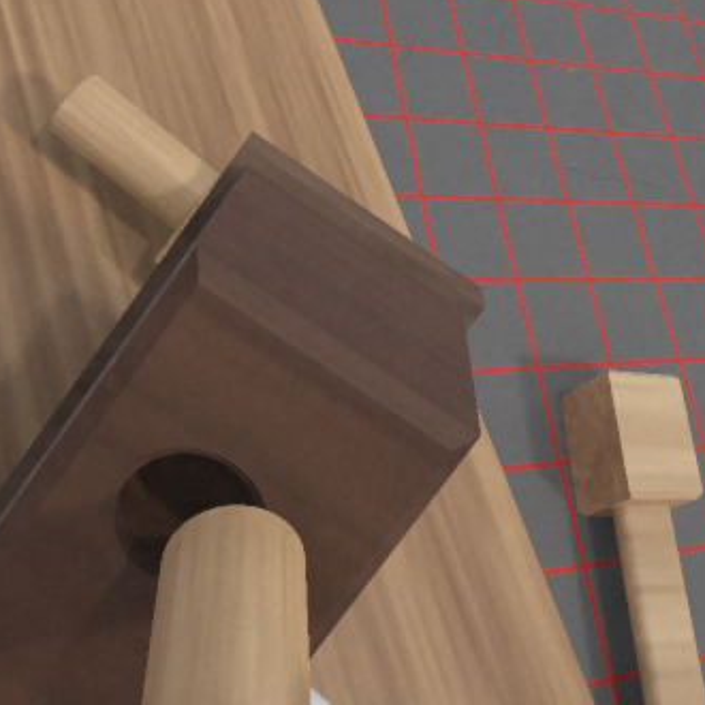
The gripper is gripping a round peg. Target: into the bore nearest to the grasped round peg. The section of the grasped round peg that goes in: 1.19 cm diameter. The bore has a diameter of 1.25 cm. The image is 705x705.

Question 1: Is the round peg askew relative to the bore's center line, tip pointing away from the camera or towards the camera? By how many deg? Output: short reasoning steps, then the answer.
Tip at [233, 565]
10 mm back along its center line: [229, 658]
If it were straight, that would be at [213, 643]
The difference has a component of 11.5 px away from the camera
At about 12.2 px/mm, that's 11.5 / 12.2 = 0.9 mm
Its back end leans asin(0.9 / 10) = 5° that way, so its tip points towards the camera
=> Towards, 5 degrees
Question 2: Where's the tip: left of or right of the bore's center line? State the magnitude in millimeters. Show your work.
Tip at [233, 565], bore at [183, 527]
Gap along the axis ≈ 3.5 mm
Pushed straight in, it lands at [239, 542]
Its miss has a component of 58.6 px right
Scale that way ≈ 11.57 px/mm
Offset = 58.6 / 11.57 = 5.1 mm
=> Right, 5.1 mm
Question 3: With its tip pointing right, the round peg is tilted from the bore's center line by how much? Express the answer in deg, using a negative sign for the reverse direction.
-9
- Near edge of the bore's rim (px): [203, 462]
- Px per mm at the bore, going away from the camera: 10.7
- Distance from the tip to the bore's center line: 5.1 mm
